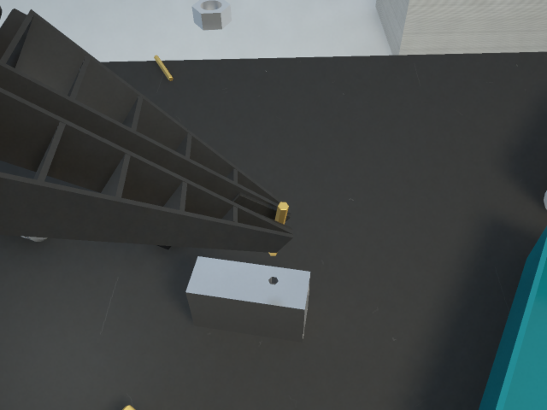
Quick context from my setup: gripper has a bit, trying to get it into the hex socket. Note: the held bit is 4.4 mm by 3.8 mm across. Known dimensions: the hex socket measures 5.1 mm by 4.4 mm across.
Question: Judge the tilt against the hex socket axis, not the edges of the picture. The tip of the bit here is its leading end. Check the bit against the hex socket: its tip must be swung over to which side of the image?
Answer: Right
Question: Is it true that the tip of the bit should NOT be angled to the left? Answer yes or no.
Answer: yes
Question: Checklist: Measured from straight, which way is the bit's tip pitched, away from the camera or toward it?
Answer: The tip is pitched 10° away from the camera.
